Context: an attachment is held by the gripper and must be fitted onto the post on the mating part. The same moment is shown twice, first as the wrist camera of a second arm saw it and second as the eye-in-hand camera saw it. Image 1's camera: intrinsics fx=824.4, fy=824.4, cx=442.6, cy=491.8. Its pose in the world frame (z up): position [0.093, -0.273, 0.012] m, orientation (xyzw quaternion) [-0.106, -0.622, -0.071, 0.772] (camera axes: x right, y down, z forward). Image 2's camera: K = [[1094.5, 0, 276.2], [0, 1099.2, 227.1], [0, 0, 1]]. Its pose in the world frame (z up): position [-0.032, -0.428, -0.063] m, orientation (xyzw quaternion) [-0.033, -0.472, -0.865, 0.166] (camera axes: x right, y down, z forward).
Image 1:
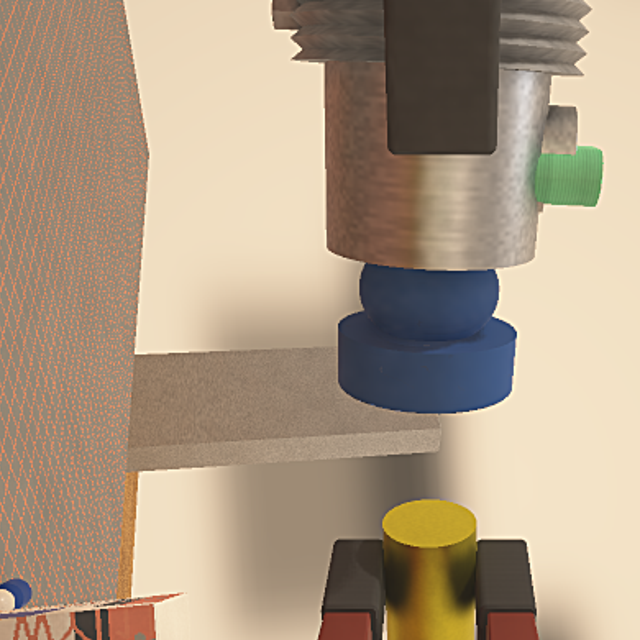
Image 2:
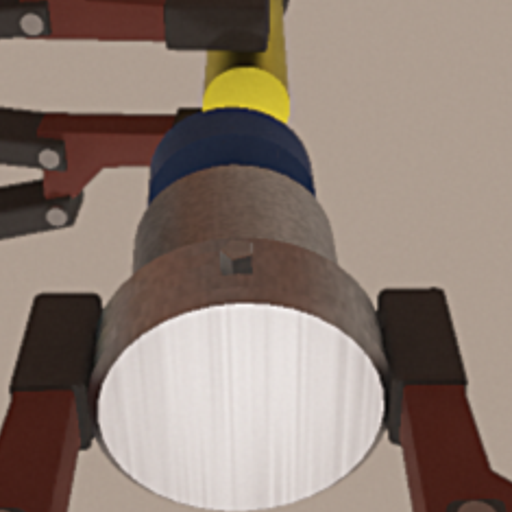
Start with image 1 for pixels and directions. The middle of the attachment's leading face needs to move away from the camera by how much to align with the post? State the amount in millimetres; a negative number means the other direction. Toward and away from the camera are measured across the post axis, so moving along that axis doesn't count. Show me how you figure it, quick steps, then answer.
Image 1: leading end at (425, 383), post at (429, 522)
Image 2: leading end at (231, 177), post at (246, 108)
Let g be the gap along the axis, d the offset away from image 1's camera, and s the offset to the right in image 1
s ≈ -0.5 mm
In image 1 it looks 23.9 mm out along the axis: 0.86 g + 0.51 d = 23.9
In image 2 it looks -2.8 mm across the axis (right is positive): 1.0 d + 0.04 s = -2.8
Solving: g = 29.4 mm, d = -2.8 mm
=> +2.8
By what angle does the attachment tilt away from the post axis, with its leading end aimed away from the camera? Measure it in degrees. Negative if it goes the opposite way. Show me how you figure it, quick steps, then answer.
Leading end at (425, 383)
30 mm back along its center line: (433, 200)
If it were straight, that would be at (423, 201)
The difference has a component of 1.1 px further from the camera
At about 1.04 px/mm, that's 1.1 / 1.04 = 1.1 mm
Its back end leans asin(1.1 / 30) = 2° that way, so its leading end points nearer to the camera
=> -2
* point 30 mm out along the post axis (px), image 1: (428, 374)
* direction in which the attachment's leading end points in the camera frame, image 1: [-0.05, 0.90, 0.44]
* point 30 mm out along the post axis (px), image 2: (246, 181)
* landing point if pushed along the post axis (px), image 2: (232, 106)
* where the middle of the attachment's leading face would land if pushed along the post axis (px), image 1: (427, 529)
